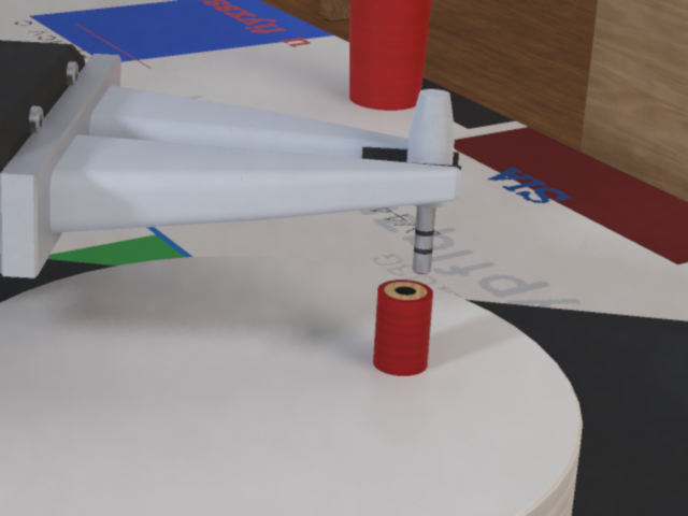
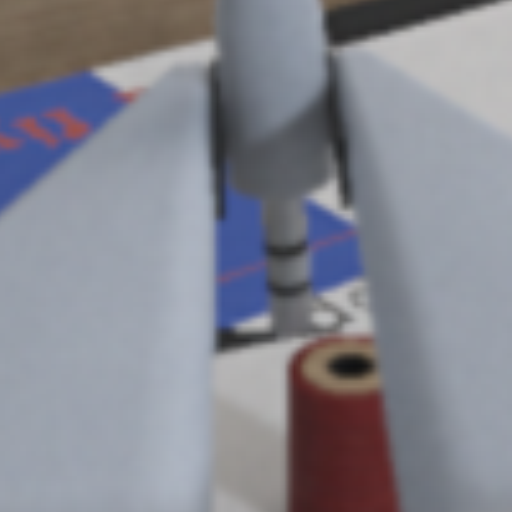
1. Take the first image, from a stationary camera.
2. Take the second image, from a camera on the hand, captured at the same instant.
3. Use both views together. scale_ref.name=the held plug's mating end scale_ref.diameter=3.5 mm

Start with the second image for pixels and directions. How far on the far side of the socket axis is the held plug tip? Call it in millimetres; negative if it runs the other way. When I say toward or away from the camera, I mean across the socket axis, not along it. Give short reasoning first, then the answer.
The second image: leading end at (292, 330), socket at (351, 366)
The first image: leading end at (421, 272), socket at (405, 290)
Let g be the gap along the axis, d the offset away from the second image's camera, and s the offset to the right in the second image
s ≈ -4.8 mm
In the second image it looks 2.9 mm out along the axis: 0.85 g + 0.53 d + 0.01 s = 2.9
In the first image it looks 2.7 mm across the axis (right is positive): 1.0 d - 0.02 s = 2.7
Solving: g = 1.8 mm, d = 2.6 mm
=> +2.6

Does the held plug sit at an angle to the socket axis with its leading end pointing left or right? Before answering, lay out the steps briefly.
Leading end at (292, 330)
20 mm back along its center line: (275, 106)
If it were straight, that would be at (291, 105)
The difference has a component of 16.5 px left
At about 13.03 px/mm, that's 16.5 / 13.03 = 1.3 mm
Its tail end leans asin(1.3 / 20) = 4° that way, so its leading end points right
=> right
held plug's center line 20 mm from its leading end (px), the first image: (429, 169)
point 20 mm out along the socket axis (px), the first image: (412, 189)
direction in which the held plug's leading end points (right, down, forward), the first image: [-0.05, 0.94, 0.34]
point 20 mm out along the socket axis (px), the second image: (354, 141)
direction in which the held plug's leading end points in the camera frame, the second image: [0.09, 0.95, 0.31]
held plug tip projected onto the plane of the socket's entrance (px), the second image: (292, 349)
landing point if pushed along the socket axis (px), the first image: (420, 281)

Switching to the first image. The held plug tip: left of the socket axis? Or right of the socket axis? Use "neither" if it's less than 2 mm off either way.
right

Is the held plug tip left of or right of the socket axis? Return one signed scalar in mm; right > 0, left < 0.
+2.7

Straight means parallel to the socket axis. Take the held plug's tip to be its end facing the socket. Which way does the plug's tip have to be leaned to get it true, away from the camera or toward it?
Away
